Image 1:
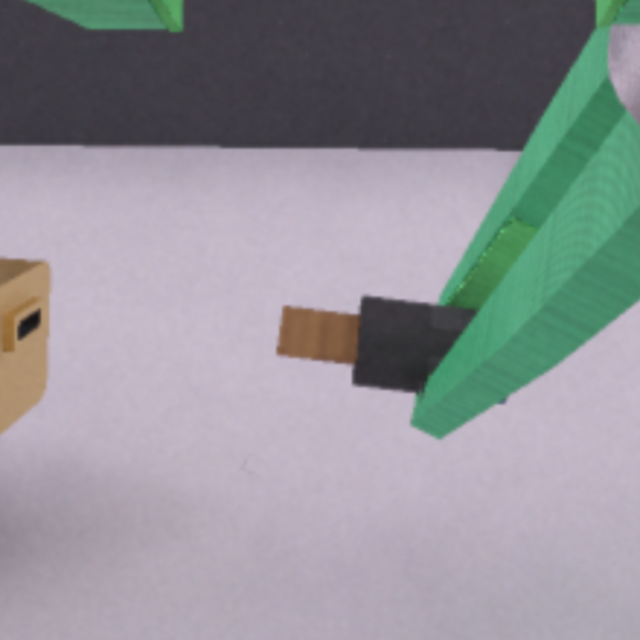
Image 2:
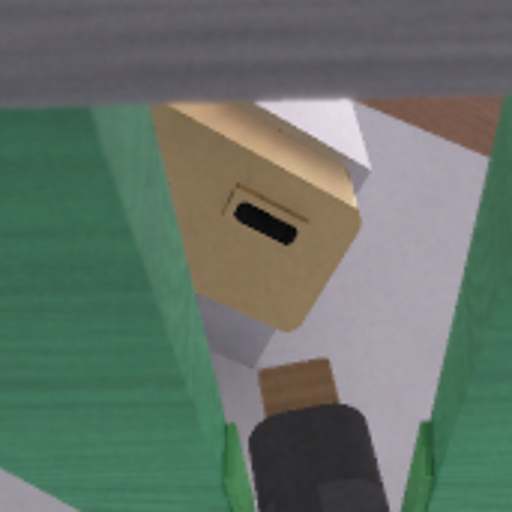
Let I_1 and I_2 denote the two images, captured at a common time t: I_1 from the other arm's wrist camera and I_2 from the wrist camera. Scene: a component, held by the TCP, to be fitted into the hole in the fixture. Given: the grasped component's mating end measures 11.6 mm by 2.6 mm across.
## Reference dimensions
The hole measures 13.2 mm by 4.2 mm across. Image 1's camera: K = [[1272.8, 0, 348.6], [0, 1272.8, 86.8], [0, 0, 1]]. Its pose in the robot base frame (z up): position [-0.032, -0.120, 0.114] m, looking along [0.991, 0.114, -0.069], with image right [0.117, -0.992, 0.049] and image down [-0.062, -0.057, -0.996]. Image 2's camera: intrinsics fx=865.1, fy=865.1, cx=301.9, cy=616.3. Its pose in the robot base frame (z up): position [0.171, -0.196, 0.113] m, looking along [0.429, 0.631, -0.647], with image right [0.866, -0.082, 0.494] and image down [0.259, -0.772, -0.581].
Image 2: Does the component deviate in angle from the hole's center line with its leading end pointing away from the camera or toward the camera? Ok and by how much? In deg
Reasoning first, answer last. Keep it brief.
If it were straight, the component would be seen about 35° from end-on
It's seen about 43° from end-on
Its tail end leans 43 - 35 = 8° away from the camera, so its leading end points toward the camera
Final answer: 8° toward

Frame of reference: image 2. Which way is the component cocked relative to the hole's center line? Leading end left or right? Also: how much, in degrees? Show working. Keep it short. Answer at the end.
Leading end at (293, 368)
20 mm back along its center line: (313, 463)
If it were straight, that would be at (304, 450)
The difference has a component of 7.7 px right
At about 6.9 px/mm, that's 7.7 / 6.9 = 1.1 mm
Its tail end leans asin(1.1 / 20) = 3° that way, so its leading end points left
Final answer: 3° left

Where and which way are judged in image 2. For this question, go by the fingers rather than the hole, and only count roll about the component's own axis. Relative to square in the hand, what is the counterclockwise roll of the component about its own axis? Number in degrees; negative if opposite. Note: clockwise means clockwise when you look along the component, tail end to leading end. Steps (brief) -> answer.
Across its leading end, its midline runs from (259, 375) to (328, 362)
Square in the fingers, that would run from (259, 373) to (328, 364)
So it's rolled about 4° counterclockwise
Final answer: 4

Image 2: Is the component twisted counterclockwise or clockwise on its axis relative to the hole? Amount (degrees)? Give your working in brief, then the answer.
Across its leading end, its midline runs from (259, 375) to (328, 362)
Matched to the hole, that would run from (263, 358) to (323, 379)
So it's rolled about 37° counterclockwise
Final answer: 37° counterclockwise

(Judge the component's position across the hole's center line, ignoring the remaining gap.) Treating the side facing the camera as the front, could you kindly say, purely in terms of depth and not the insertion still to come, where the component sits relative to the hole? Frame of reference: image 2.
In front of it

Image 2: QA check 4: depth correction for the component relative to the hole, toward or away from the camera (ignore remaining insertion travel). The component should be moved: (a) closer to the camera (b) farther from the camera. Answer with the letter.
b

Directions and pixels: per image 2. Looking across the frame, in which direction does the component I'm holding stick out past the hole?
To the right.

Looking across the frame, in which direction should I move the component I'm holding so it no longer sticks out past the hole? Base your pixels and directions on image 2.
To the left.
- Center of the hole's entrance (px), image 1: (29, 324)
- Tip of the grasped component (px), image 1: (279, 329)
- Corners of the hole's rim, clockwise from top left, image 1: (17, 322), (41, 306), (40, 326), (17, 342)
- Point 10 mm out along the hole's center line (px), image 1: (76, 328)
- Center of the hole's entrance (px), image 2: (266, 223)
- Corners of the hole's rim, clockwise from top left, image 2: (241, 198), (300, 229), (290, 247), (231, 217)
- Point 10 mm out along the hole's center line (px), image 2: (269, 249)
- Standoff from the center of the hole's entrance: 52.5 mm
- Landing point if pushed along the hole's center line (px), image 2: (273, 210)
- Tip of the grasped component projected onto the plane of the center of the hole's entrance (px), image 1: (30, 310)

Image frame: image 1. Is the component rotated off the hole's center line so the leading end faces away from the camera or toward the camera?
Toward

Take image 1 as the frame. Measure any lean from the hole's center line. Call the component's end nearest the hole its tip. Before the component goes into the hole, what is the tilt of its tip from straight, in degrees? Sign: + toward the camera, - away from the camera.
+8°
